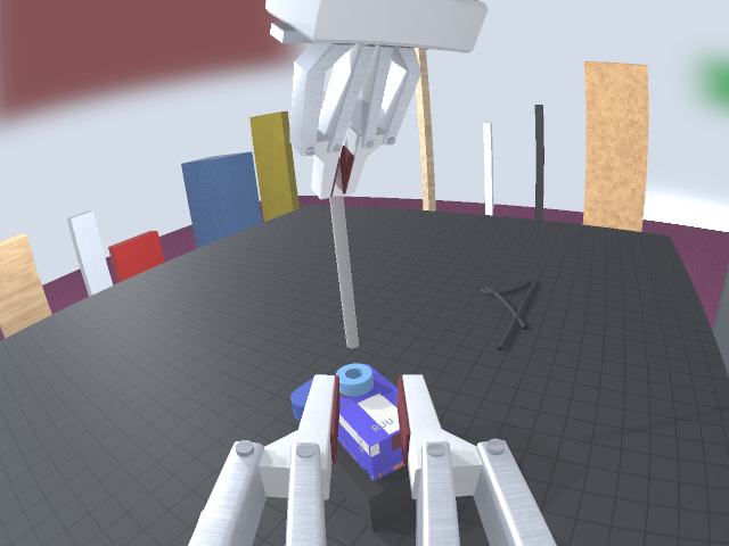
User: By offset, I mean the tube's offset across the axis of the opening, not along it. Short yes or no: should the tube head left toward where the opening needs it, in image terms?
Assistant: Yes
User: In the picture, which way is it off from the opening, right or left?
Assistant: right
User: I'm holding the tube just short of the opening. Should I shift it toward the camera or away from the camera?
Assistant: I should shift it away from the camera.
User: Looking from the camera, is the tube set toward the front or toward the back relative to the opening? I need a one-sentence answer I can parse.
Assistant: It is set toward the front.
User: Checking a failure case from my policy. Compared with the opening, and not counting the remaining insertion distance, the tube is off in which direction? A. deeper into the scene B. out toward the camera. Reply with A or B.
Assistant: B
